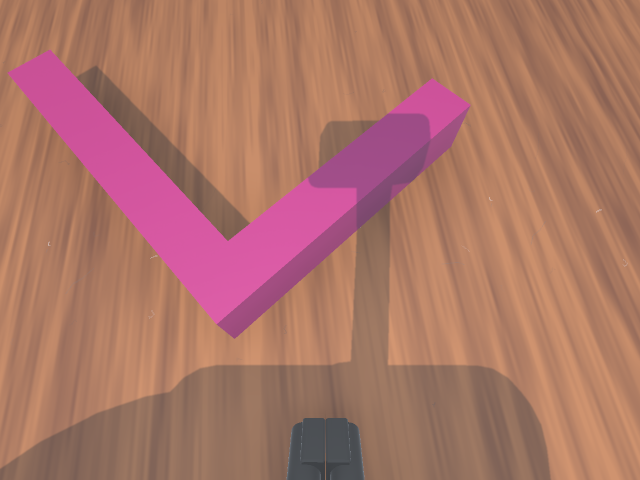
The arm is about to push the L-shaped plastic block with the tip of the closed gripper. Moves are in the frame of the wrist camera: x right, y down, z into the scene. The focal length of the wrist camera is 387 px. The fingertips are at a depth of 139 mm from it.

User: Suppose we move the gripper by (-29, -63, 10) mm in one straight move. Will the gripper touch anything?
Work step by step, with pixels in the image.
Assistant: Path of the gripper's tip: (325, 430) to (250, 253)
Height above the table: 6 mm to 23 mm
After 45 mm, a finger hits the L-shaped plastic block at (245, 309).
Answer: Yes.

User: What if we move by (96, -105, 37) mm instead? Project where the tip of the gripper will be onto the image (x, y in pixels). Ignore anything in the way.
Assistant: (533, 161)
